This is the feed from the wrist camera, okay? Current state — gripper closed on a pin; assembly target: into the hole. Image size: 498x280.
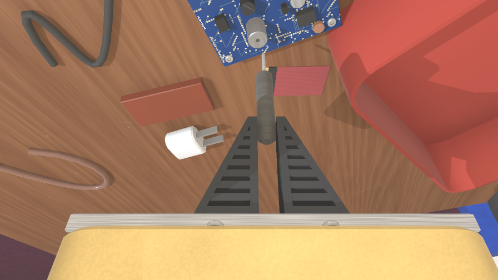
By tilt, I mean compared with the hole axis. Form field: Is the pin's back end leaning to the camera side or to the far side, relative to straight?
The back end leans 3° to the camera side.
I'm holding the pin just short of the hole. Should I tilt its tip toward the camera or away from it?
Toward the camera.
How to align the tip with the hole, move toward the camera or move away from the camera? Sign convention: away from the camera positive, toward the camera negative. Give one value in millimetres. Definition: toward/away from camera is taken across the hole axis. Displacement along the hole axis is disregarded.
-2.9
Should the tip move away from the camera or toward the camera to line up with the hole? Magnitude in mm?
2.9 mm toward
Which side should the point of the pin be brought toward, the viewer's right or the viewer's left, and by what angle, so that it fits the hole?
The viewer's left, 4°
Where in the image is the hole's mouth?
[257, 40]
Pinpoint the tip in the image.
[263, 52]
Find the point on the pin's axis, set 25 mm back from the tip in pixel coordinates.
[264, 82]
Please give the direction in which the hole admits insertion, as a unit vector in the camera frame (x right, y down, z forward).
[-0.09, -0.79, 0.60]
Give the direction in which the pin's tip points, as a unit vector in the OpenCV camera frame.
[0.00, -0.77, 0.64]
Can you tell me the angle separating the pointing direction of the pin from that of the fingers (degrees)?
0
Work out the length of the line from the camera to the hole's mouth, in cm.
17.9 cm
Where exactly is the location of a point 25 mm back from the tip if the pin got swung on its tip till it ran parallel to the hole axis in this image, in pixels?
[268, 83]
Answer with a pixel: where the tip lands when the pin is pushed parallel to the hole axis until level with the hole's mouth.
[261, 44]
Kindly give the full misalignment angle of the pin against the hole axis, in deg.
5
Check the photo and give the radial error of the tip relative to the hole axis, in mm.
3.4
